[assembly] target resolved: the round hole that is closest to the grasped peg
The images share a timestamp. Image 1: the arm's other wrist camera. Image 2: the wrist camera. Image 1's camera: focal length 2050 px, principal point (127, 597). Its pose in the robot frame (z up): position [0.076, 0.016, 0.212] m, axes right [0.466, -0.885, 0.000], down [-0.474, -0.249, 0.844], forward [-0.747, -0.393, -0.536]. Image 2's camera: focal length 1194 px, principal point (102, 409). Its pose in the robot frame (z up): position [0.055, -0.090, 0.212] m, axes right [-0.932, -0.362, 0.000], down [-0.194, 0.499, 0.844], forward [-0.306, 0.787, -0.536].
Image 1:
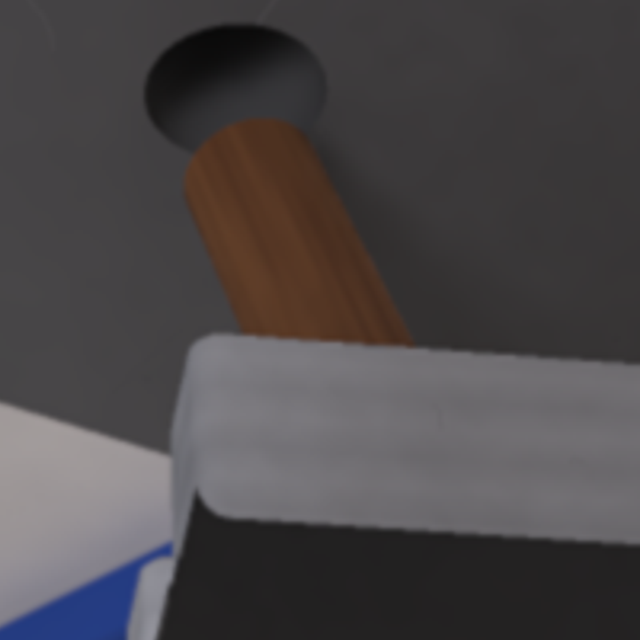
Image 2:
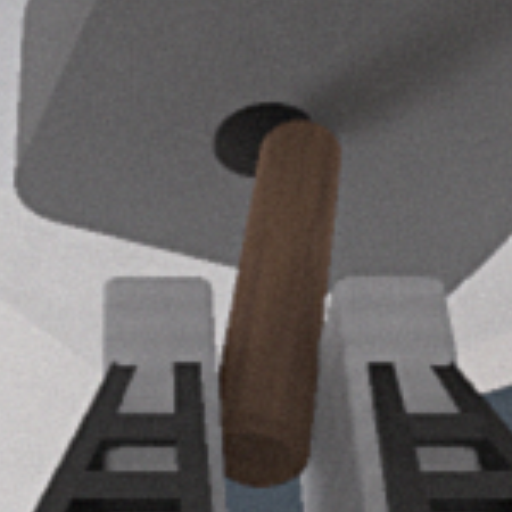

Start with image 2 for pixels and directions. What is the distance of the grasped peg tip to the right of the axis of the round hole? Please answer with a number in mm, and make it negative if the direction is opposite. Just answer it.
3.1

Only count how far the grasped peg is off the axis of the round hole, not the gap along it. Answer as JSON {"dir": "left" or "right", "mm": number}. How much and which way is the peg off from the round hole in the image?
{"dir": "right", "mm": 3.1}
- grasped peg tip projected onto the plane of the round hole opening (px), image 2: (299, 133)
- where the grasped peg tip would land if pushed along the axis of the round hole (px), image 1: (244, 137)
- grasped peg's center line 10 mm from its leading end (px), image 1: (301, 286)

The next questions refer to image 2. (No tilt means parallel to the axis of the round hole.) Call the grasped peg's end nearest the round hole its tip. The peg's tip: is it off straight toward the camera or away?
Away, by 15°.

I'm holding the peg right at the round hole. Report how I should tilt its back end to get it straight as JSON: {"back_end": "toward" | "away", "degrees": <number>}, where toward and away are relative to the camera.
{"back_end": "away", "degrees": 15}

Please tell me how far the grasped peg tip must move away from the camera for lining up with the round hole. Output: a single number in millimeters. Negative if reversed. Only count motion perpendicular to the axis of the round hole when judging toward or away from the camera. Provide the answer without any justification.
0.3

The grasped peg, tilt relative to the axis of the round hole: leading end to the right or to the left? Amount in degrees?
right, 9°

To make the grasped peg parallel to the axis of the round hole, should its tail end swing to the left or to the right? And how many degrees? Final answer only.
right, 9°
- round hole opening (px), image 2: (264, 141)
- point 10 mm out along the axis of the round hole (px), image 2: (273, 226)
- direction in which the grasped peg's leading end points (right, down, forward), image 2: [0.20, -0.69, 0.69]
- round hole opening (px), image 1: (235, 94)
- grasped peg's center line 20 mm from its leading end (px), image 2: (280, 293)
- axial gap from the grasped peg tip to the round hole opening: 2.1 mm
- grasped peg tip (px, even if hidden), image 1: (245, 167)
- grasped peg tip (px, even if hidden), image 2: (301, 150)

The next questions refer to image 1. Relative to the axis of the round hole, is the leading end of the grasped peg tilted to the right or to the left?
left

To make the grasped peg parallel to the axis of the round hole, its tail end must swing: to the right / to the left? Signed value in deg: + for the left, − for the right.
14
